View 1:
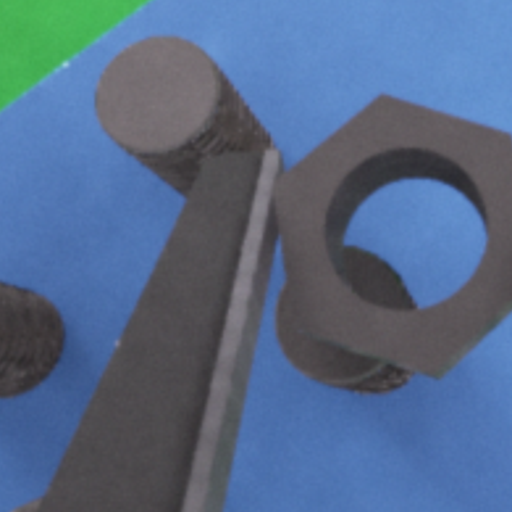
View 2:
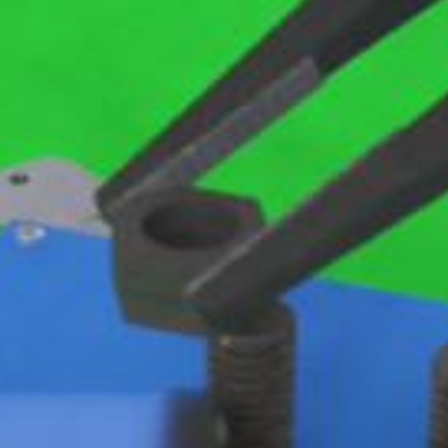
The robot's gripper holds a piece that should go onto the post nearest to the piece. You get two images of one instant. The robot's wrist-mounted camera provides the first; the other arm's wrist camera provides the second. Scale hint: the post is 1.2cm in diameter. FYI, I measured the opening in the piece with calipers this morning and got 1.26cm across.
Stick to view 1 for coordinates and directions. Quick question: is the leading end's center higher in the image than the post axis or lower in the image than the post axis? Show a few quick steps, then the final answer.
Leading end at (415, 249), post at (340, 313)
Gap along the axis ≈ 1.0 mm
Pushed straight on, it lands at (416, 251)
Its miss has a component of 62.3 px up in the image
Scale that way ≈ 11.73 px/mm
Offset = 62.3 / 11.73 = 5.3 mm
Answer: Higher

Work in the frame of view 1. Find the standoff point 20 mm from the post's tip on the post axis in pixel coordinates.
(297, 280)

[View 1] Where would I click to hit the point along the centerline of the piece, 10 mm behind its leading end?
(406, 227)

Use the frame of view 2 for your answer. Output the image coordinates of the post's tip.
(251, 315)

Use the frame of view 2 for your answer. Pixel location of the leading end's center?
(191, 295)

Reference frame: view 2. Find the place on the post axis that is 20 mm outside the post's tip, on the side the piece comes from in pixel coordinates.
(253, 175)

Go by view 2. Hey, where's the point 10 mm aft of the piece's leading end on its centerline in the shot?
(191, 226)

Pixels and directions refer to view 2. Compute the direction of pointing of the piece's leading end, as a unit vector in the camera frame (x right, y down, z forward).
[-0.04, 0.84, 0.54]

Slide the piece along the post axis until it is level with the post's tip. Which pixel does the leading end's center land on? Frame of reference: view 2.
(191, 301)

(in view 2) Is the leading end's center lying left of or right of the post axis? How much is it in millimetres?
7.6 mm left
